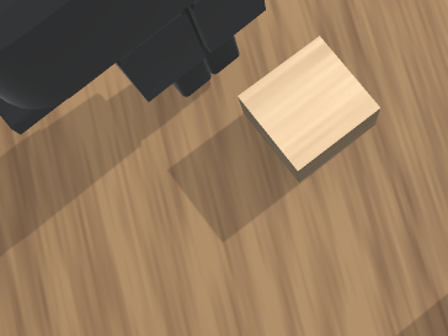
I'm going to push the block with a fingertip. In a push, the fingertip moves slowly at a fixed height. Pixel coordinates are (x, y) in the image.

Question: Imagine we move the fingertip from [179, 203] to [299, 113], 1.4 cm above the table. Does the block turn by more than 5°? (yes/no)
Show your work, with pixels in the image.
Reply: In the image, it goes mostly right.
The center of mass is at [309, 111]. Projected to the push's height, it's at [309, 106].
The push's line passes through the center of mass.
Pushing right, through the center of mass, slides it with almost no turn.
Answer: no
